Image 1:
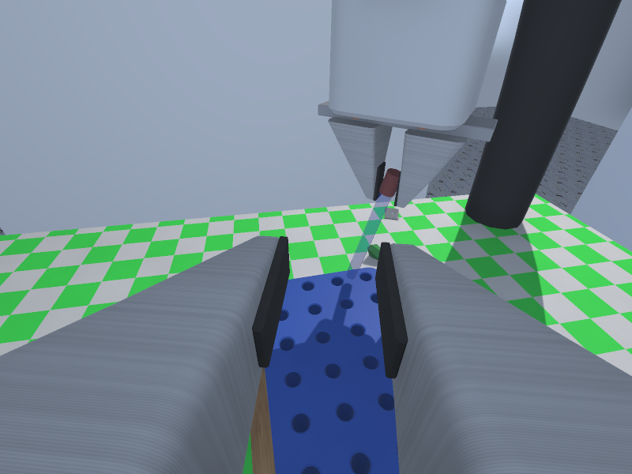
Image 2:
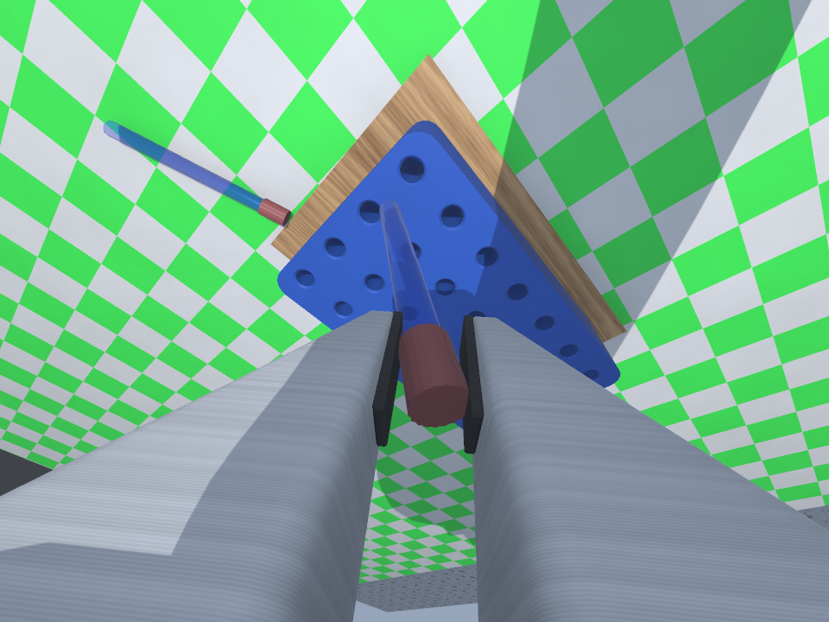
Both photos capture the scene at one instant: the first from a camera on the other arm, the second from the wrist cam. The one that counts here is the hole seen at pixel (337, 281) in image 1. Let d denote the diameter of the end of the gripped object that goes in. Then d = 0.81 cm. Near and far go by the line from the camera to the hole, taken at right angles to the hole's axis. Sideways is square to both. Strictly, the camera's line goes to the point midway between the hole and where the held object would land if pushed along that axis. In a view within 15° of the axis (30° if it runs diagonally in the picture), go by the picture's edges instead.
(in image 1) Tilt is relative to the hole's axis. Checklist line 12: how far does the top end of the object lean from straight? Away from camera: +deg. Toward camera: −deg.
-4.7°

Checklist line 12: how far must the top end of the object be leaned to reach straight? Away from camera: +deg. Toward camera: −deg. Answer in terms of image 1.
4.7°

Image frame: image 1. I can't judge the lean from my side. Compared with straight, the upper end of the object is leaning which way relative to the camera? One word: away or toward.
toward

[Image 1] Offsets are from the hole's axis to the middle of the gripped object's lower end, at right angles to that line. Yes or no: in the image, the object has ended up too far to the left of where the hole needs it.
No

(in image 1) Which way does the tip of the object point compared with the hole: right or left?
Left
